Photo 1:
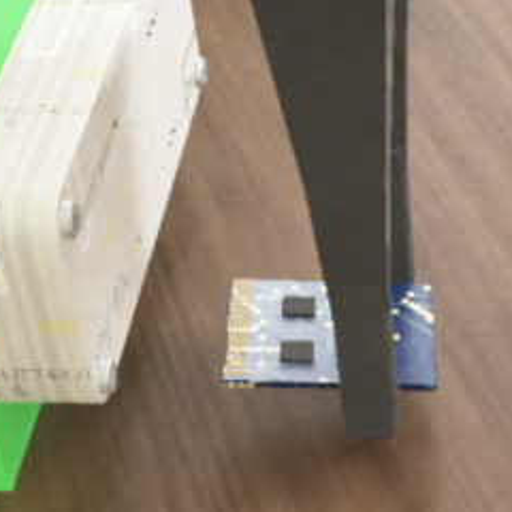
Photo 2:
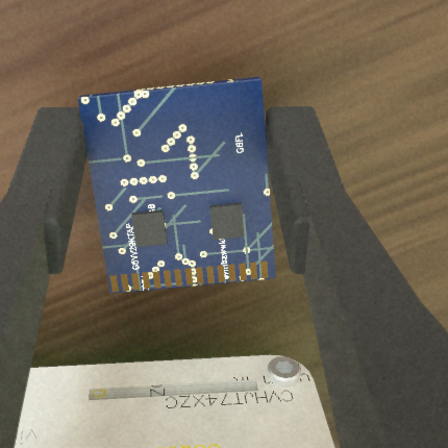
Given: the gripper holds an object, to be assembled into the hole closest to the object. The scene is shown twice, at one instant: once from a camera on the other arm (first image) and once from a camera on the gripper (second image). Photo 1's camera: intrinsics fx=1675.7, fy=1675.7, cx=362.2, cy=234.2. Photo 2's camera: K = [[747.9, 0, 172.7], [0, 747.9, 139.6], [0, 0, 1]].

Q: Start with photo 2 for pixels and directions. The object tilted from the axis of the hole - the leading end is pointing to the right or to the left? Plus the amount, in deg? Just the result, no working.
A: right, 6°
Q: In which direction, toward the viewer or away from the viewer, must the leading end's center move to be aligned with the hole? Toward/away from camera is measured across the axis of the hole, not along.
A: toward
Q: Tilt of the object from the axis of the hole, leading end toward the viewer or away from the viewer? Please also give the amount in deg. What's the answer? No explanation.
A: toward, 7°
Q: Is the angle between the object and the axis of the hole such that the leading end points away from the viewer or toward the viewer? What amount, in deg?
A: toward, 7°
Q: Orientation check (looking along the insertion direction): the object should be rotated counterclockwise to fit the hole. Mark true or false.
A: True
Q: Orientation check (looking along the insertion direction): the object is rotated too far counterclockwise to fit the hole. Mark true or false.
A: False
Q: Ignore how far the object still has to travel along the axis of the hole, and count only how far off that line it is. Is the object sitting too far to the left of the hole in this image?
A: No
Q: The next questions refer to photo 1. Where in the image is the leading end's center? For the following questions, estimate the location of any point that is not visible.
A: (227, 330)
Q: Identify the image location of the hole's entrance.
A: (124, 288)
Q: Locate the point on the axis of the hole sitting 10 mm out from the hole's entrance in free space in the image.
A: (176, 288)
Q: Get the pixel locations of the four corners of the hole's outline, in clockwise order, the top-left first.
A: (139, 230), (142, 241), (107, 351), (105, 340)
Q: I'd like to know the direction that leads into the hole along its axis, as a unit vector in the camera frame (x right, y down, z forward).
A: [-0.99, 0.01, 0.12]
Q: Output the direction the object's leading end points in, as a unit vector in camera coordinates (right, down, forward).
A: [-1.00, -0.03, -0.03]
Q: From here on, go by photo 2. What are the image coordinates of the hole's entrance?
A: (173, 389)
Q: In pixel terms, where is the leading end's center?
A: (192, 284)
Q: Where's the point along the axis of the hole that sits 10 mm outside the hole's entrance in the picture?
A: (173, 350)
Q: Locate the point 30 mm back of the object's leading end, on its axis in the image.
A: (174, 135)
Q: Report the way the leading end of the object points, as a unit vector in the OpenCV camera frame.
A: [0.11, 0.93, 0.36]
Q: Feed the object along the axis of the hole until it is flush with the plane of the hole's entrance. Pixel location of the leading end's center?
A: (191, 362)
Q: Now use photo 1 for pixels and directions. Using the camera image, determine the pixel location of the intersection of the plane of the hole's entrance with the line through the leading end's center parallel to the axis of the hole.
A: (126, 331)
